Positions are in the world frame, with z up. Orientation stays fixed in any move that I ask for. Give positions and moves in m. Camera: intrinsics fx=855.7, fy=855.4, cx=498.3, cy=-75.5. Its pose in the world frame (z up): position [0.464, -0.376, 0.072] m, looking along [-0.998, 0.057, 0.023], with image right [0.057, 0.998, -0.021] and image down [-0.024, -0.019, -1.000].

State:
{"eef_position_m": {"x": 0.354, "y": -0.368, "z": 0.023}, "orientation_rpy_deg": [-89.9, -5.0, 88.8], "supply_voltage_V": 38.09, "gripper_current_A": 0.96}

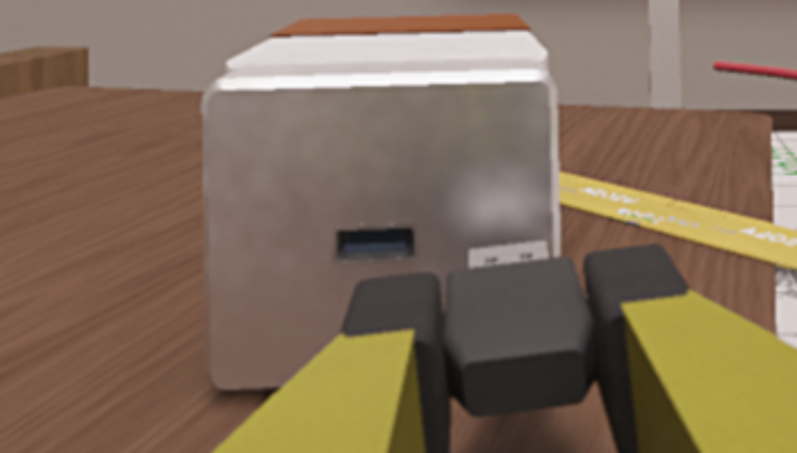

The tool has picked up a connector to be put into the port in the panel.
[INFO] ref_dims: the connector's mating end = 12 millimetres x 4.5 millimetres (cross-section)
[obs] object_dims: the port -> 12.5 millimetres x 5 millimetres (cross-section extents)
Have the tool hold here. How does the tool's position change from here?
{"x": 0.000, "y": 0.000, "z": 0.000}
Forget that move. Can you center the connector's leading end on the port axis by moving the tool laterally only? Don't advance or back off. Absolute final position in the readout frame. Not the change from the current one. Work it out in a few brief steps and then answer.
Now at {"x": 0.354, "y": -0.368, "z": 0.023}
Move by {"x": 0.000, "y": -0.021, "z": 0.001}
x: 0.354 + 0.000 = 0.354
y: -0.368 - 0.021 = -0.389
z: 0.023 + 0.001 = 0.024
So: {"x": 0.354, "y": -0.389, "z": 0.024}
